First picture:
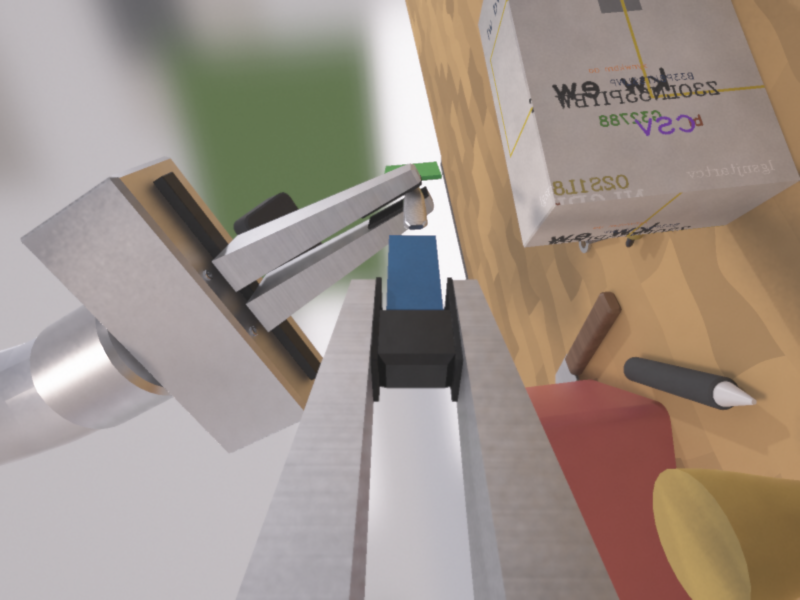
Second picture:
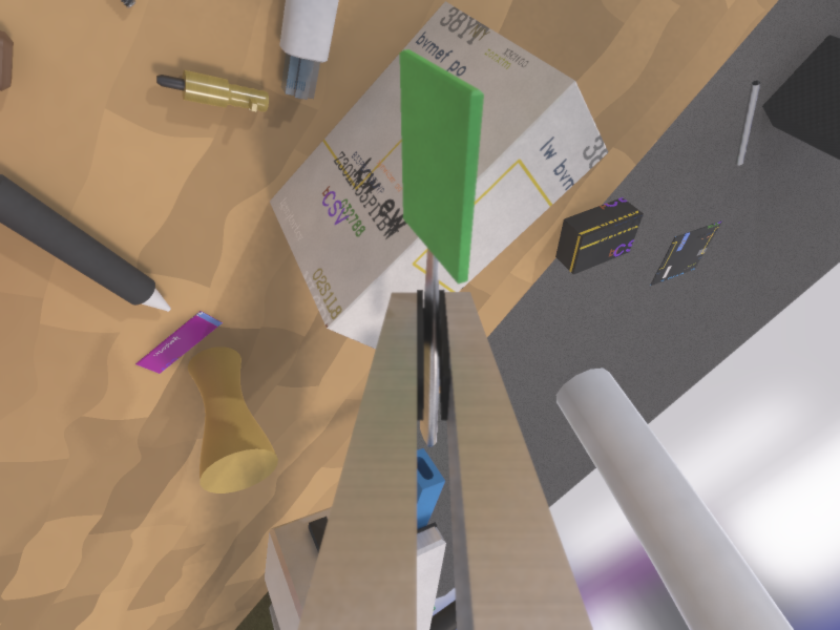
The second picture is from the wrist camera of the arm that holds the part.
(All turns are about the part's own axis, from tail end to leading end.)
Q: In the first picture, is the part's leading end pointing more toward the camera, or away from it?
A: Toward

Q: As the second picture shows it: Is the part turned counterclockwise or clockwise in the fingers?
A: Counterclockwise

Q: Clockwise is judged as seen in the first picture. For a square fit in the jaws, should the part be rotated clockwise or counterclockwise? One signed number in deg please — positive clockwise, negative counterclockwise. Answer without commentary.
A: -24
